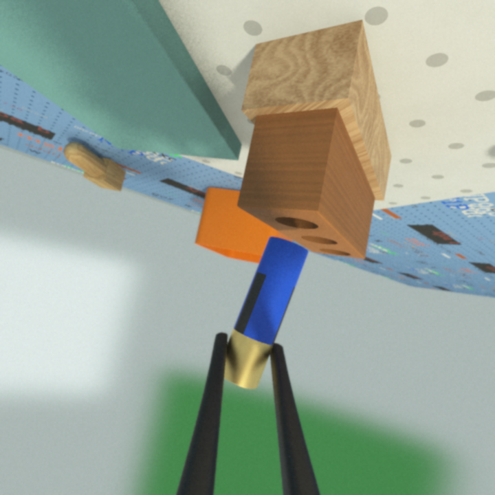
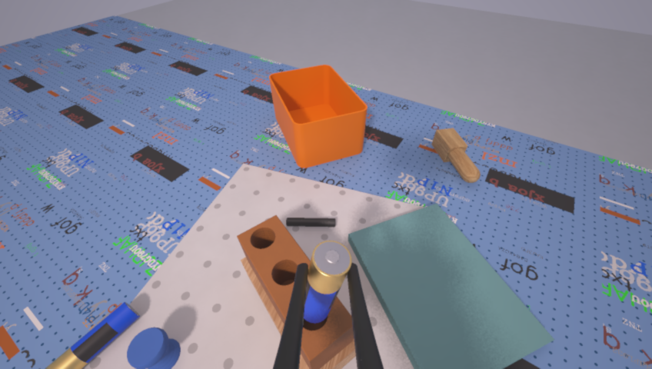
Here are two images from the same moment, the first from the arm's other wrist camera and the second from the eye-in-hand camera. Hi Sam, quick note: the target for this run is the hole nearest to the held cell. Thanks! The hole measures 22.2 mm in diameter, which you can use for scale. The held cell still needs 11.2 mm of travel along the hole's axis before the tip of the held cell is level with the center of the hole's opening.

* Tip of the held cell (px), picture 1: (288, 244)
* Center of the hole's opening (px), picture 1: (296, 223)
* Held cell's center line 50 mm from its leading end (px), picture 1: (252, 338)
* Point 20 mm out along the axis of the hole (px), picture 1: (288, 261)
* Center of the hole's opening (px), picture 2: (312, 314)
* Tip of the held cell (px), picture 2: (314, 307)
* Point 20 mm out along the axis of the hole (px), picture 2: (311, 303)
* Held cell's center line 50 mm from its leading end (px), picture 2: (325, 274)
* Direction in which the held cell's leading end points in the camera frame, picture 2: [-0.16, 0.68, 0.71]
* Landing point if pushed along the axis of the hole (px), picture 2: (315, 312)
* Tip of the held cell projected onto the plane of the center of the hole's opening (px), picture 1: (293, 222)
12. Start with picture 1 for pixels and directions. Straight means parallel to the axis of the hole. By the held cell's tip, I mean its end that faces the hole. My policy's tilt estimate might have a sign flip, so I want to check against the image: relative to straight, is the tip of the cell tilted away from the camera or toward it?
The tip is tilted away from the camera.
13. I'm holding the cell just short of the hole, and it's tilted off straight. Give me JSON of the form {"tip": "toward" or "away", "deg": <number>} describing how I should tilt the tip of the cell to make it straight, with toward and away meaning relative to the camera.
{"tip": "toward", "deg": 2}
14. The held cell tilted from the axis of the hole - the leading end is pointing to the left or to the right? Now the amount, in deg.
Right, 10 degrees
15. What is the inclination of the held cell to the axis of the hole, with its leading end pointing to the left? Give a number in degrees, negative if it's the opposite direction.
-10
